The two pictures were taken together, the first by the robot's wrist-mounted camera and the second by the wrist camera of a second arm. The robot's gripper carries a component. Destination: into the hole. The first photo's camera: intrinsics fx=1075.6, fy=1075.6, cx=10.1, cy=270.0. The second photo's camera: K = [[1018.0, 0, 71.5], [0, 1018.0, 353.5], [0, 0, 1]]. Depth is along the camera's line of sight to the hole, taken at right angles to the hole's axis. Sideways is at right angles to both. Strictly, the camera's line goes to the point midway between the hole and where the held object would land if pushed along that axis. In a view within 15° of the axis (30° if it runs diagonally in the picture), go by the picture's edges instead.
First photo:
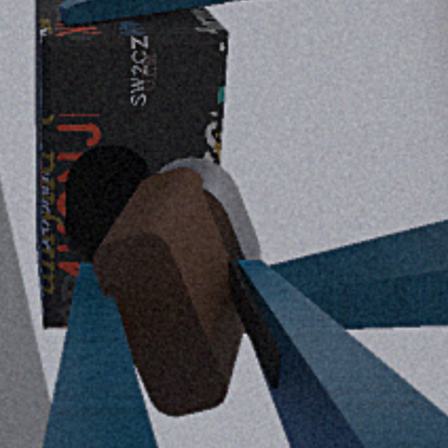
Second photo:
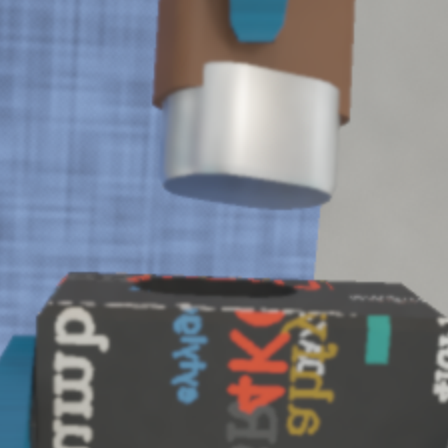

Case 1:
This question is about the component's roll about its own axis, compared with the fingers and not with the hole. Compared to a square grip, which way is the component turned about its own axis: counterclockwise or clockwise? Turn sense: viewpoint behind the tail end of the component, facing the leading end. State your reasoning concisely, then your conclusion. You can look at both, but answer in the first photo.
Across its leading end, its midline runs from x=163, y=238 to x=246, y=212
Square in the fingers, that would run from x=160, y=221 to x=249, y=229
So it's rolled about 24° counterclockwise
=> counterclockwise
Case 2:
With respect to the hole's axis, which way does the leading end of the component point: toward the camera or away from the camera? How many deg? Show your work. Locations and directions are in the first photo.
Leading end at x=204, y=225
30 mm back along its center line: x=173, y=297
If it were straight, that would be at x=241, y=304
The difference has a component of 24.3 px toward the camera
At about 6.25 px/mm, that's 24.3 / 6.25 = 3.9 mm
Its tail end leans asin(3.9 / 30) = 7° that way, so its leading end points away from the camera
=> away, 7 degrees
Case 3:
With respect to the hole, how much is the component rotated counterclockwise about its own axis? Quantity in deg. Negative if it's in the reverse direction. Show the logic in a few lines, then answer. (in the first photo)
Across its leading end, its midline runs from x=163, y=238 to x=246, y=212
Matched to the hole, that would run from x=160, y=221 to x=249, y=229
So it's rolled about 24° counterclockwise
=> 24
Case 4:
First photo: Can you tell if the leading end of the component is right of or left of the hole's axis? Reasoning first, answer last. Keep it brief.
Leading end at x=204, y=225, hole at x=108, y=211
Gap along the axis ≈ 15.5 mm
Pushed straight in, it lands at x=189, y=193
Its miss has a component of 81.8 px right
Scale that way ≈ 5.6 px/mm
Offset = 81.8 / 5.6 = 14.6 mm
=> right
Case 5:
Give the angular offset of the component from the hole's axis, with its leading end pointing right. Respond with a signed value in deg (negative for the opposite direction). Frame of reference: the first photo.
17
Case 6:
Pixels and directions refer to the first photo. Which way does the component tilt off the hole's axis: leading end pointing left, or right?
right
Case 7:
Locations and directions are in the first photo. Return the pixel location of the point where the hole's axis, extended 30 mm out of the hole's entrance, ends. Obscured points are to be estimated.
x=127, y=280
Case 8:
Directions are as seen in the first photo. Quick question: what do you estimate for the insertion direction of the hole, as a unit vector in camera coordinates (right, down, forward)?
[-0.01, -0.41, 0.91]
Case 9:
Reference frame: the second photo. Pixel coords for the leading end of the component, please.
x=246, y=192
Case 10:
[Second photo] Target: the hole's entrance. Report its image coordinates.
x=214, y=287
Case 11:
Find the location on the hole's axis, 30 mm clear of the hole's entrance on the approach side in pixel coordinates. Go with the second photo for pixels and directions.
x=224, y=83
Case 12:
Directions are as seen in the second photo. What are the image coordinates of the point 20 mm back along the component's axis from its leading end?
x=254, y=48
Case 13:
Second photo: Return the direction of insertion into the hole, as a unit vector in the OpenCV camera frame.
[-0.02, 0.97, 0.23]
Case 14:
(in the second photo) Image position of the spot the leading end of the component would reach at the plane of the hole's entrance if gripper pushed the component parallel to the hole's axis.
x=240, y=305
